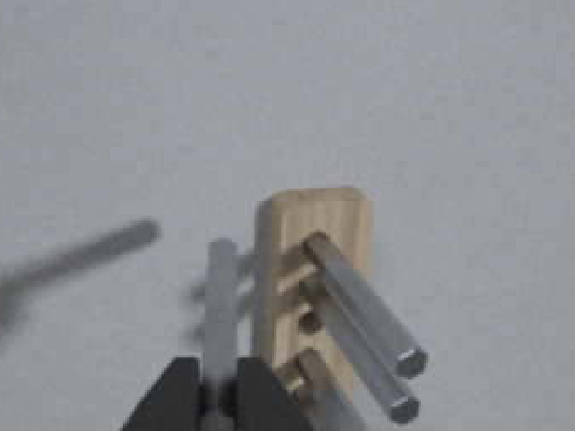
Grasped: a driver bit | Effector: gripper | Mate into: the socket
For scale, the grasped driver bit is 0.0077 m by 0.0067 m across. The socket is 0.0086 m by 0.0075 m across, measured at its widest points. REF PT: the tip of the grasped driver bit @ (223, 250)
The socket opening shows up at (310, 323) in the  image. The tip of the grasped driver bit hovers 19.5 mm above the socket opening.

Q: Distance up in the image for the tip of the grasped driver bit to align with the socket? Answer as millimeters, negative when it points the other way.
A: -33.4

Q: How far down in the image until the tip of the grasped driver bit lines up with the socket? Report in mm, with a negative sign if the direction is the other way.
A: 33.4

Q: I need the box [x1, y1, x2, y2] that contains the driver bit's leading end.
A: [210, 238, 235, 262]

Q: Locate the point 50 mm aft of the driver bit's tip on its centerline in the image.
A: (219, 360)

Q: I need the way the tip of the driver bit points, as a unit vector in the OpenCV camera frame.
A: [0.02, -0.54, 0.84]

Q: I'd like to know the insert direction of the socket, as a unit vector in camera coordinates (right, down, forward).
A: [-0.23, -0.52, 0.82]

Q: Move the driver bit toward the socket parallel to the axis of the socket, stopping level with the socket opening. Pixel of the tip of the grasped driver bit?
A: (204, 219)

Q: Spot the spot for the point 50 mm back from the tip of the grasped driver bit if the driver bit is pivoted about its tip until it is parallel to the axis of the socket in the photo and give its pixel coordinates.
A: (284, 355)
